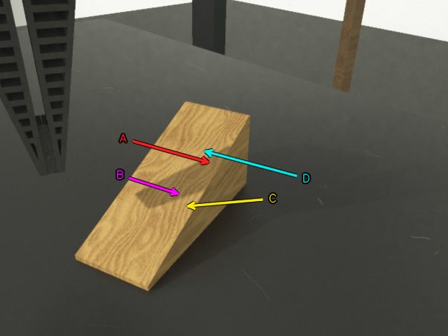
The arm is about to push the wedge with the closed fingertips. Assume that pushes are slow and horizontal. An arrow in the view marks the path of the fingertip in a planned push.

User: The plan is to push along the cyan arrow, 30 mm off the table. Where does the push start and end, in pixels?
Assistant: From (296, 175) to (205, 151)

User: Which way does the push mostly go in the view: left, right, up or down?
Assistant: left

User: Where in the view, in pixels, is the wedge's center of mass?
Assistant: (185, 180)

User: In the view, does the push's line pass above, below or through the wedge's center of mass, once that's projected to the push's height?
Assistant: Above it

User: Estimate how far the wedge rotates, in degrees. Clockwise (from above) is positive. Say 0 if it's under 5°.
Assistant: -20
